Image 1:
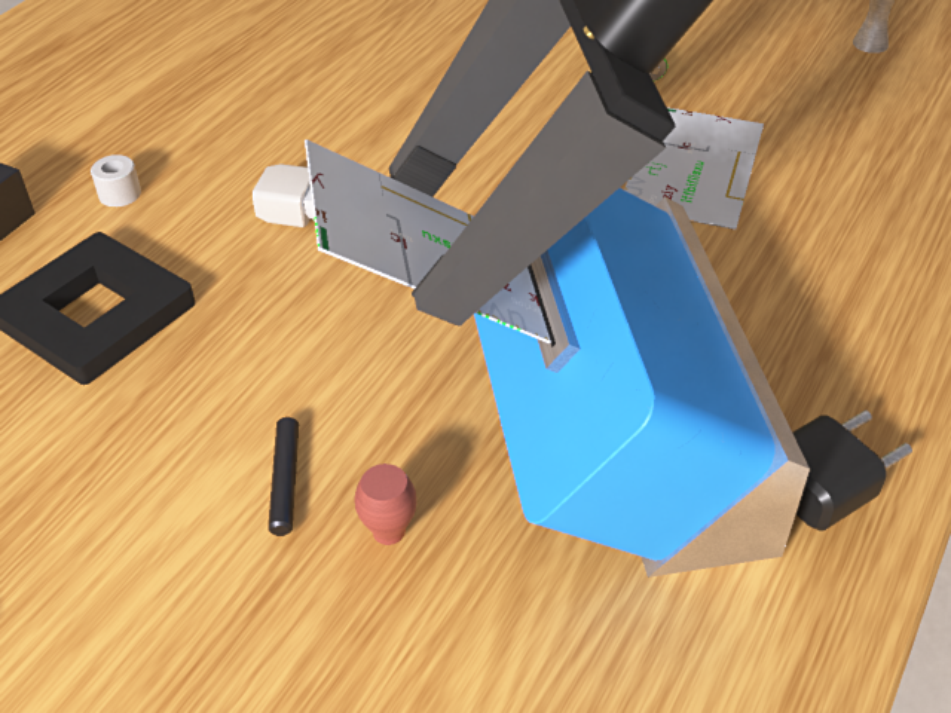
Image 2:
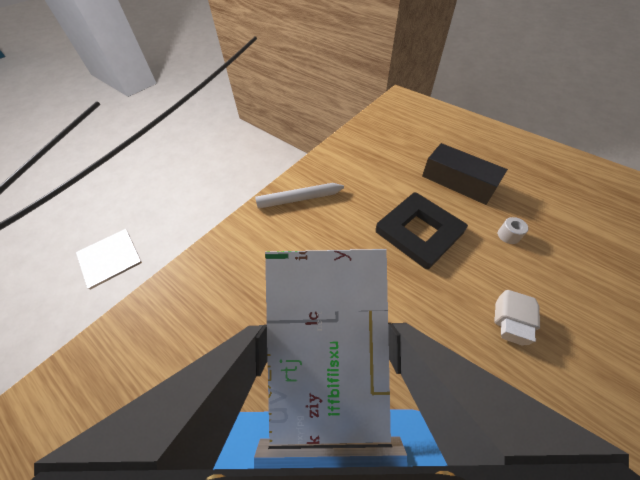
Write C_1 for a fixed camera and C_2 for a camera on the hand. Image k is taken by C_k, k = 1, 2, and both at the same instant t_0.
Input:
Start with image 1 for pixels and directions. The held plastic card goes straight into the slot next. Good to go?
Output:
Yes. It's lined up and straight, so guide it straight in.
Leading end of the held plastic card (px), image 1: (533, 287)
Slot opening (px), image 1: (536, 289)
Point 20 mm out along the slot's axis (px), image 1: (489, 268)
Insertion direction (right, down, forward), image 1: [0.80, 0.31, 0.51]
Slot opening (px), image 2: (330, 446)
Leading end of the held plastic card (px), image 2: (330, 443)
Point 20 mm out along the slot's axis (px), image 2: (329, 401)
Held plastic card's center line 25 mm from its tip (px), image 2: (328, 387)
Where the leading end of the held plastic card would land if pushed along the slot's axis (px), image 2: (330, 446)
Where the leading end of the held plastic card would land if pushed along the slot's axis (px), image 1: (536, 289)
